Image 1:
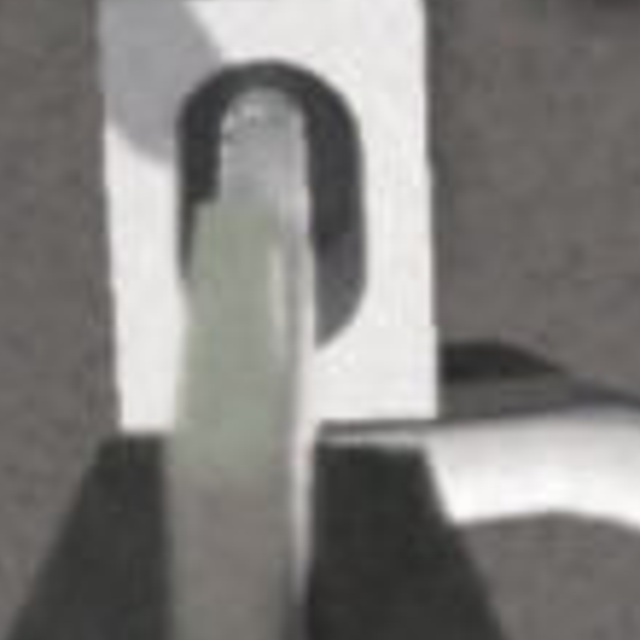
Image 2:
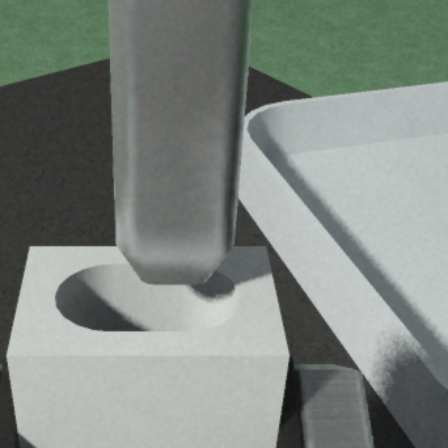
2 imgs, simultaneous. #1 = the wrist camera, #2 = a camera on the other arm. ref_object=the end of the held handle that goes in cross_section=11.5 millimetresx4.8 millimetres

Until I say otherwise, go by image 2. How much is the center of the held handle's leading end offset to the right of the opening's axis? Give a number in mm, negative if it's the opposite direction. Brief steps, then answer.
Leading end at (174, 276), opening at (148, 295)
Gap along the axis ≈ 2.3 mm
Pushed straight in, it lands at (173, 295)
Its miss has a component of 25.7 px right
Scale that way ≈ 9.78 px/mm
Offset = 25.7 / 9.78 = 2.6 mm
Answer: 2.6
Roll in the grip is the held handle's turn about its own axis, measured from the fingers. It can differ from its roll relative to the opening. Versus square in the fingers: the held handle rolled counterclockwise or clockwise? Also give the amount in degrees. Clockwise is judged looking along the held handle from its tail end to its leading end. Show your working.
Across its leading end, its midline runs from (140, 276) to (208, 276)
Square in the fingers, that would run from (140, 275) to (208, 278)
So it's rolled about 4° counterclockwise
Answer: 4° counterclockwise
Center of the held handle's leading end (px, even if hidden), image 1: (266, 174)
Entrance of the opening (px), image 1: (269, 212)
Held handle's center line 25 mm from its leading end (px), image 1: (265, 238)
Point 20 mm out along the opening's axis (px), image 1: (268, 264)
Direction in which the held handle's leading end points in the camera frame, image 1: [-0.01, -0.27, 0.96]
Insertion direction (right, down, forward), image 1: [-0.01, -0.27, 0.96]
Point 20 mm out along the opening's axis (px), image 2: (148, 101)
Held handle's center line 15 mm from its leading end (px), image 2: (177, 131)
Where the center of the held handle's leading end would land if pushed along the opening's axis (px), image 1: (266, 169)
